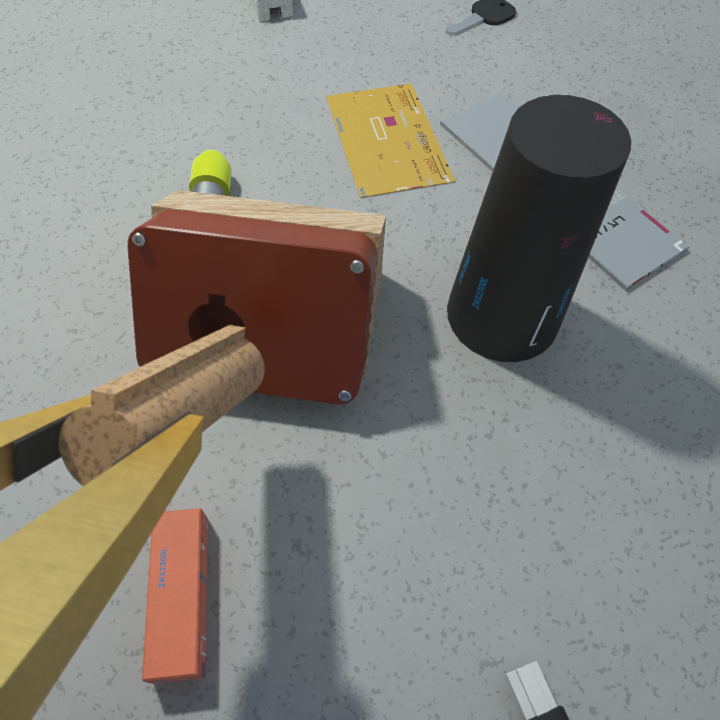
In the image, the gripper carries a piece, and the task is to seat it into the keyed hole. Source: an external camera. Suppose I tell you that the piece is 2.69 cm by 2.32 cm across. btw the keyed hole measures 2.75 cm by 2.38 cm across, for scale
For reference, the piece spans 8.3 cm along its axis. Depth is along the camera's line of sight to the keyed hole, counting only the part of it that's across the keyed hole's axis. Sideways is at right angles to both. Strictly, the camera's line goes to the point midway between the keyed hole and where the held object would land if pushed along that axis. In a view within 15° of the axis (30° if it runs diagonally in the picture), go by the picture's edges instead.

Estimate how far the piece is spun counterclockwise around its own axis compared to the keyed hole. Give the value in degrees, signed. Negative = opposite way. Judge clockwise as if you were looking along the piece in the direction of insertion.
0

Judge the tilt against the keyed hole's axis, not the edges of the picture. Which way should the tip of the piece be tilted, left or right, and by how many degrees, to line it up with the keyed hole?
Left, 12 degrees

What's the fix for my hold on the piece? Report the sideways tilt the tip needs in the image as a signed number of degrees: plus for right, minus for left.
-12°

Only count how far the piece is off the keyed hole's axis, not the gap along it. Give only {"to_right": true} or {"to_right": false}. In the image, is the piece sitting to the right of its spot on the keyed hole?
{"to_right": true}

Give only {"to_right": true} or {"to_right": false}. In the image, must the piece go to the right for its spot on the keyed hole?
{"to_right": false}

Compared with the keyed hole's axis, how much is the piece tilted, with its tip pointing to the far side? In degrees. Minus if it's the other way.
7

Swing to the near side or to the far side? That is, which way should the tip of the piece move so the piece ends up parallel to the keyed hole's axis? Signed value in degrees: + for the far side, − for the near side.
-7
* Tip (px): (234, 366)
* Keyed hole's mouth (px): (216, 332)
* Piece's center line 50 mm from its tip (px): (168, 408)
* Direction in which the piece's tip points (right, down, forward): [0.20, -0.24, 0.95]
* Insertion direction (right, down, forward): [0.11, -0.45, 0.89]
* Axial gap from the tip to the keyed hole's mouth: 24 mm
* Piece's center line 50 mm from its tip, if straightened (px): (186, 444)
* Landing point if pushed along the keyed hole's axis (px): (251, 339)
